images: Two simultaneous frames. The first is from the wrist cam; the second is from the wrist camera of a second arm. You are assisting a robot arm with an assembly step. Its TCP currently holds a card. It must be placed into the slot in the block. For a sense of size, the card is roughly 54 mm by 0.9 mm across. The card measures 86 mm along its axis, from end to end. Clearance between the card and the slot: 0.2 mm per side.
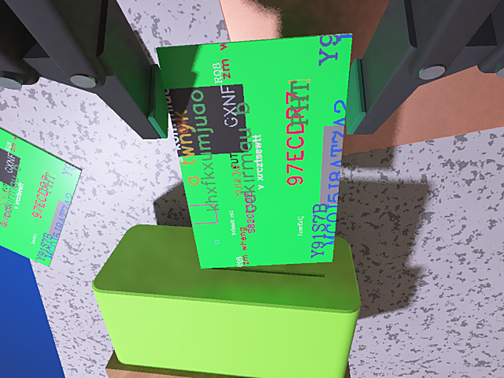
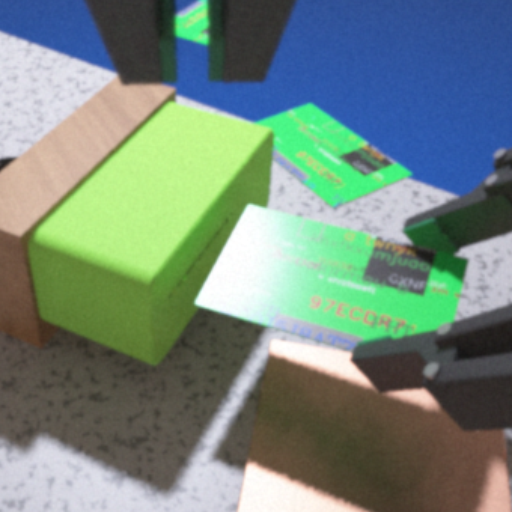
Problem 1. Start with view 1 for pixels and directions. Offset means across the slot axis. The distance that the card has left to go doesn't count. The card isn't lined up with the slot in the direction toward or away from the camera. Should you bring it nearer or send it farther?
Farther
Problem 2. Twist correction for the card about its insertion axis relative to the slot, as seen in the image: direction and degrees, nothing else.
clockwise 6.9°
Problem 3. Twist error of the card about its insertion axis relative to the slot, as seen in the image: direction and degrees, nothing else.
counterclockwise 6.9°
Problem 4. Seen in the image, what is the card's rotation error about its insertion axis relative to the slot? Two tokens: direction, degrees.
anticlockwise 6.9
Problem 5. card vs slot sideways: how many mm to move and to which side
1.4 mm, left
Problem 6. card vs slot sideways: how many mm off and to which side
1.4 mm, right
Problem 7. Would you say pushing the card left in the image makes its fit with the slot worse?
No
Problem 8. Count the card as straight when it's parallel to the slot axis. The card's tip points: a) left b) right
b
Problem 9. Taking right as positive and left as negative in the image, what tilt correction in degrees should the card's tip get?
-3.1°
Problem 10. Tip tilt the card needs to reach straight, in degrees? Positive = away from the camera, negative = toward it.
-1.8°
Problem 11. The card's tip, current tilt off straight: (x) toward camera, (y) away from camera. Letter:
y
